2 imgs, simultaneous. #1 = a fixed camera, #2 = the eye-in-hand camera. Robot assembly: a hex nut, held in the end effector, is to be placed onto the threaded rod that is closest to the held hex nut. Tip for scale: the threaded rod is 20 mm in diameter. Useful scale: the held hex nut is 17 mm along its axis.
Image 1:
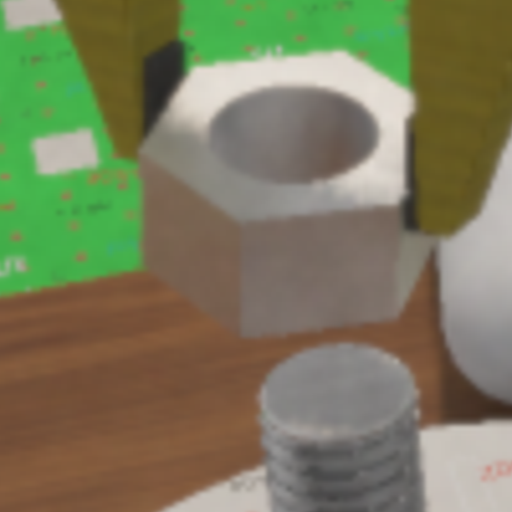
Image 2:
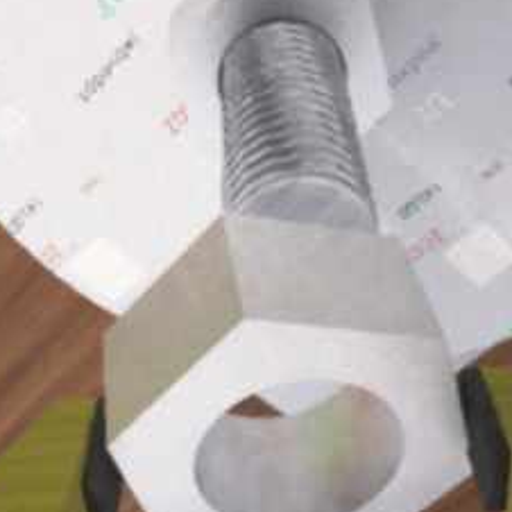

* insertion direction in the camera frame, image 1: [0.07, 0.91, 0.42]
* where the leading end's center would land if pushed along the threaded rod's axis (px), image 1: (307, 378)
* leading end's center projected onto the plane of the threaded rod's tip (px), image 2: (266, 249)
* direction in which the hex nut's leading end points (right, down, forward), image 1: [-0.02, 0.88, 0.47]
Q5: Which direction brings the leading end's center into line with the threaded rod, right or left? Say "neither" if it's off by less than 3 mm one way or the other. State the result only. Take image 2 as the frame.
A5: right
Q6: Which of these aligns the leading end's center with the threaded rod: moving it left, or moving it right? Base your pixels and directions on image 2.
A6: right
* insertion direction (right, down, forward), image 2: [-0.04, -0.69, 0.72]
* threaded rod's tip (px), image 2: (301, 247)
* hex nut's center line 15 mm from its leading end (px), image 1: (293, 146)
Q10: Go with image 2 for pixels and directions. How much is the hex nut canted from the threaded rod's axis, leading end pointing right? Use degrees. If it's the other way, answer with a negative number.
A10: -6
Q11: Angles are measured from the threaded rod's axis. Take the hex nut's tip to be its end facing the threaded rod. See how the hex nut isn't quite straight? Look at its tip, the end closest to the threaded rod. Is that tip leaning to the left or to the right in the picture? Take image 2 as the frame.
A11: Left
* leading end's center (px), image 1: (293, 248)
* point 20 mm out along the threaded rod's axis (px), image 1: (322, 252)
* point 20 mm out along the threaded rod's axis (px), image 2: (313, 352)
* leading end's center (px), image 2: (273, 349)
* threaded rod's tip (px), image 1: (336, 388)
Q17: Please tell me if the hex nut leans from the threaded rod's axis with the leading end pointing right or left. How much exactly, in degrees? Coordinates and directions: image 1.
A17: left, 5 degrees
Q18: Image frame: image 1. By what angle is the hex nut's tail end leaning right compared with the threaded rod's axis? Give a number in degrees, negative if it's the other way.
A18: 5
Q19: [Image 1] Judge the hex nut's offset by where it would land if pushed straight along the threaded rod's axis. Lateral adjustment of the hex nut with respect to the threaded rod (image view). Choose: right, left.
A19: Right
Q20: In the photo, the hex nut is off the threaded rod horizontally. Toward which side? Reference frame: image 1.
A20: The left side
